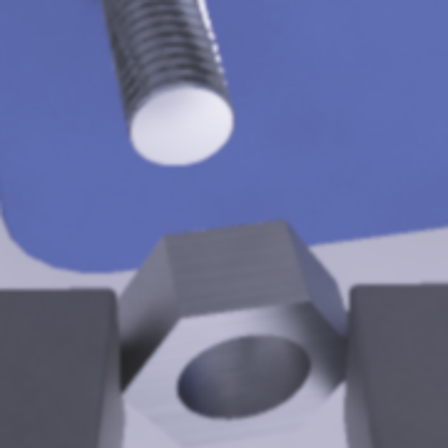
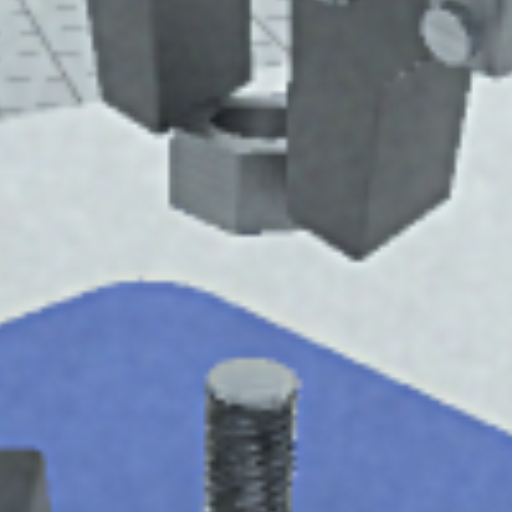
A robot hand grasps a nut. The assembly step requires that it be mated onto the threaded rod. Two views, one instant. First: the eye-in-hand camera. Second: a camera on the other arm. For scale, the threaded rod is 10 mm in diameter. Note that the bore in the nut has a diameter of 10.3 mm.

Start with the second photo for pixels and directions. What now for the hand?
It's lined up and straight, so push it straight on.
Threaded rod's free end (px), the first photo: (181,127)
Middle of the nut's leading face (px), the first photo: (222,293)
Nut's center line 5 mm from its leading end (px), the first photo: (234,342)
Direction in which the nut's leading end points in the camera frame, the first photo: [-0.20, -0.71, 0.67]
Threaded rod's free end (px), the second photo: (252,378)
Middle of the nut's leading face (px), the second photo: (260,202)
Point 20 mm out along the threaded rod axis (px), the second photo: (259,200)
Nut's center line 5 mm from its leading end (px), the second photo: (262,154)
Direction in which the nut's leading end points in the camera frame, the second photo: [-0.06, 0.88, 0.47]
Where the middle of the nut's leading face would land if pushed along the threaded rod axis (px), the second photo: (252,378)
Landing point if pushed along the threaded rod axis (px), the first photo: (181,128)
